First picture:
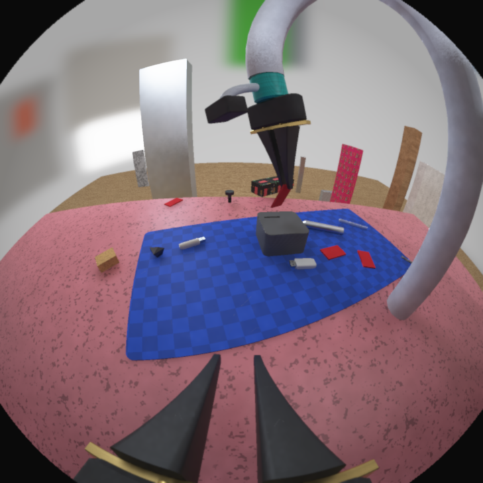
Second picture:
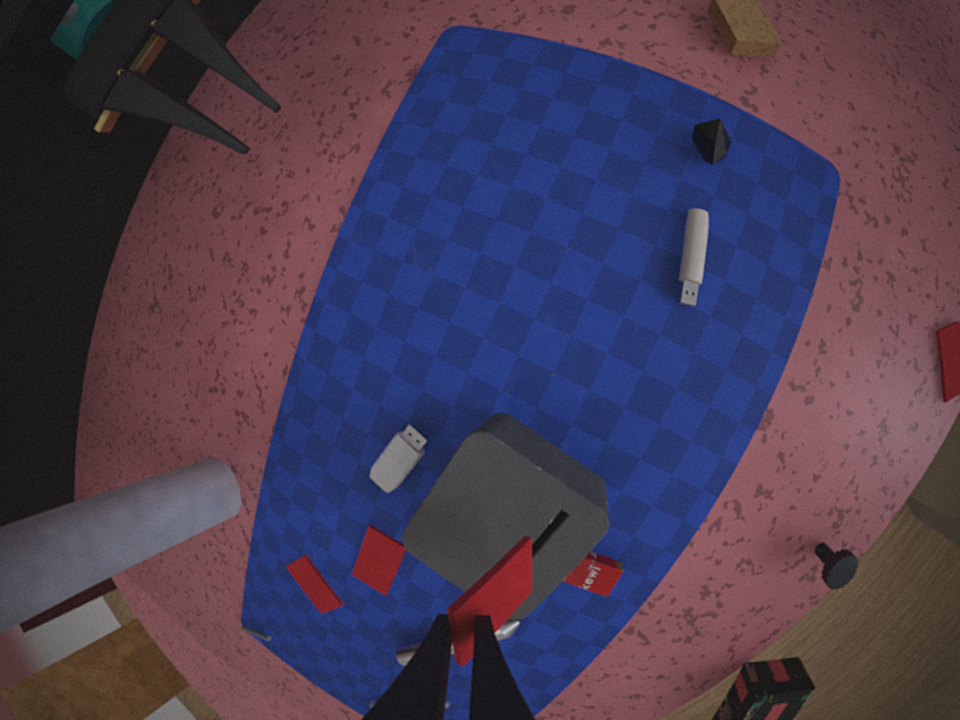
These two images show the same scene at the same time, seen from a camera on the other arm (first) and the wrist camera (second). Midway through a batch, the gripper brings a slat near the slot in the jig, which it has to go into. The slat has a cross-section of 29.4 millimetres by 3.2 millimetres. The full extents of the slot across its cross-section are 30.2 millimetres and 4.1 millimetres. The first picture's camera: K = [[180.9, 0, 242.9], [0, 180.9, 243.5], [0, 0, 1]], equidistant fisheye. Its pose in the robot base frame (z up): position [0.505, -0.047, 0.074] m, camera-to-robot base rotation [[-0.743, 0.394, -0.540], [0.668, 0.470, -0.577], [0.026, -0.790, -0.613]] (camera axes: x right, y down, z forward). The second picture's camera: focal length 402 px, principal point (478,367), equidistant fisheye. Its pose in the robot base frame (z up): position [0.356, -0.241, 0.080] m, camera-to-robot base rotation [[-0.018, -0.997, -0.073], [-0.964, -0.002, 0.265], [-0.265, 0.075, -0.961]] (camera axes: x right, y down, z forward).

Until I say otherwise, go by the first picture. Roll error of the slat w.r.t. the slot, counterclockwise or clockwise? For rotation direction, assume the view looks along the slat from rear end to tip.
counterclockwise
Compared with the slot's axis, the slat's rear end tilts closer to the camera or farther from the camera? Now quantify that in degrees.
closer, 7 degrees
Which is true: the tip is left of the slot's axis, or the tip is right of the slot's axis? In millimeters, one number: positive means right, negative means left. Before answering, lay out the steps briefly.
Tip at (276,206), slot at (272,217)
Gap along the axis ≈ 23.5 mm
Pushed straight in, it lands at (274,217)
Its miss has a component of 2.3 px right
Scale that way ≈ 0.54 px/mm
Offset = 2.3 / 0.54 = 4.3 mm
Answer: 4.3
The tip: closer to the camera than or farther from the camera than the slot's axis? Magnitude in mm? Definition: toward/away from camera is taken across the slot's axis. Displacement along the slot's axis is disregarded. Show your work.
The first picture: tip at (276,206), slot at (272,217)
The second picture: tip at (528,564), slot at (545,535)
Let g be the gap along the axis, d the offset away from the first picture's camera, and s the offset to the right in the first picture
s ≈ 4.3 mm
In the first picture it looks 20.1 mm out along the axis: 0.88 g + 0.48 d = 20.1
In the second picture it looks -3.8 mm across the axis (right is positive): 0.72 d - 0.69 s = -3.8
Solving: g = 23.5 mm, d = -1.2 mm
Answer: closer, 1.2 mm
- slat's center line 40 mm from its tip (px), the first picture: (286,188)
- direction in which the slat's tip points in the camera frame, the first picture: [-0.34, 0.62, 0.71]
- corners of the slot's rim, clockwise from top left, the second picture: (561,510), (568,515), (530,559), (523,555)
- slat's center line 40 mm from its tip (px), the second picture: (471,623)
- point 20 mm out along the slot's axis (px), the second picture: (540,557)
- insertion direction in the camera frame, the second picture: [0.26, -0.08, 0.96]
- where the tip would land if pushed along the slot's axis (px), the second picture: (536,538)
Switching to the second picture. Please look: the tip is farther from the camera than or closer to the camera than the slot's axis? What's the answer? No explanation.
farther
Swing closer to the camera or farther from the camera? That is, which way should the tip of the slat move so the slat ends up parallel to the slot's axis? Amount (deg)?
farther, 11 degrees
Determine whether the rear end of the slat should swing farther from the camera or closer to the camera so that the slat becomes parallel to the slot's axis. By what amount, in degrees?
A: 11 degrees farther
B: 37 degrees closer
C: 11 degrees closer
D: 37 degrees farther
C
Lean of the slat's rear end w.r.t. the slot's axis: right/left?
left
